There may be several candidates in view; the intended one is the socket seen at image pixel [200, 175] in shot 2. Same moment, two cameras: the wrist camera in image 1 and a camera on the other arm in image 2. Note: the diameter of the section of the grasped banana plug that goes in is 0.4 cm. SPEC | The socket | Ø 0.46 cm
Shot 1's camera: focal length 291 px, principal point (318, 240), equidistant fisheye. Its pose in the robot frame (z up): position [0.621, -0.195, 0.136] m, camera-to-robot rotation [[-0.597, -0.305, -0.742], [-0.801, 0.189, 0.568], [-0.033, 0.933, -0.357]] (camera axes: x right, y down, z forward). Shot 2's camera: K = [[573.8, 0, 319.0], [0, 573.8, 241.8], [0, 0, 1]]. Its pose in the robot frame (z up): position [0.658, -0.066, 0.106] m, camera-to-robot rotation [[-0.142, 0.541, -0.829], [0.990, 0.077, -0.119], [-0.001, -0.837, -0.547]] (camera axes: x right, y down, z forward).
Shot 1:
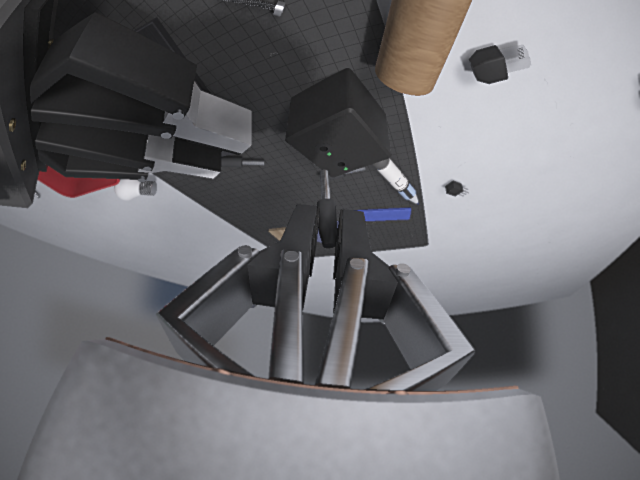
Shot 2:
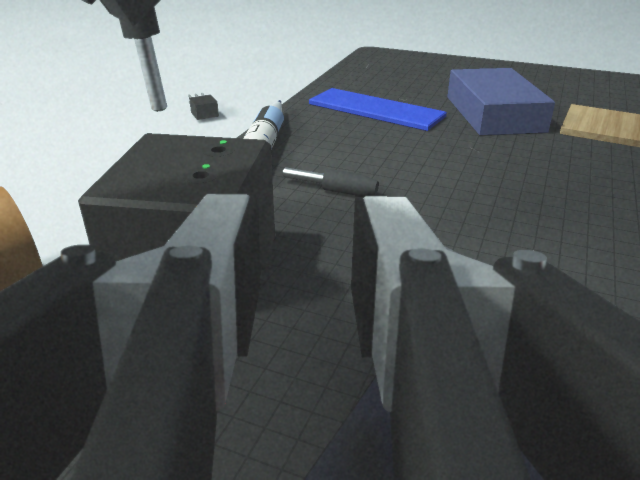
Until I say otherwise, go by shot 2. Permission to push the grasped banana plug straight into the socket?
Not yet. Swing the grasped banana plug's tail end 4° to the right and 3° nearer to the camera, pivoting on its tip. Shift the grasped banana plug 8 mm to the right and 4 mm further from the camera. Then slide it straight in.
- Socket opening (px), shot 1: (323, 148)
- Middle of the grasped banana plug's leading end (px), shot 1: (323, 171)
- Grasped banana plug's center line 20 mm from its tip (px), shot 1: (326, 207)
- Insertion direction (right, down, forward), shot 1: [0.03, -0.93, 0.36]
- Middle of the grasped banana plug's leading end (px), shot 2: (159, 109)
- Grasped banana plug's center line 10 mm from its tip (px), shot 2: (150, 69)
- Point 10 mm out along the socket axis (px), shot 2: (196, 141)
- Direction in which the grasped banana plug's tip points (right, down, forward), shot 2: [0.09, 0.85, 0.52]
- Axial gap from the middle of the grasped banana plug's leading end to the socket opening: 21 mm
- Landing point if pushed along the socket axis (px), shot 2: (171, 185)
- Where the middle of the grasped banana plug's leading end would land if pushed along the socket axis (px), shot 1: (324, 138)
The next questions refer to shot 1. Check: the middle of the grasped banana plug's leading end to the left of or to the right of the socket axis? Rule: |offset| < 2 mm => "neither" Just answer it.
neither
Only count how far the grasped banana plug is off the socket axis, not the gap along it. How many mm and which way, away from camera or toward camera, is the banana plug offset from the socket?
9 mm toward the camera.
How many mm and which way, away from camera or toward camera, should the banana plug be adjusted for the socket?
9 mm away from the camera.
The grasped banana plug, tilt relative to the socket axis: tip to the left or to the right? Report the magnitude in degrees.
5° left
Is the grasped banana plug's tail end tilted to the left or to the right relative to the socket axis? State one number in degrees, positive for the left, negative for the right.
-5
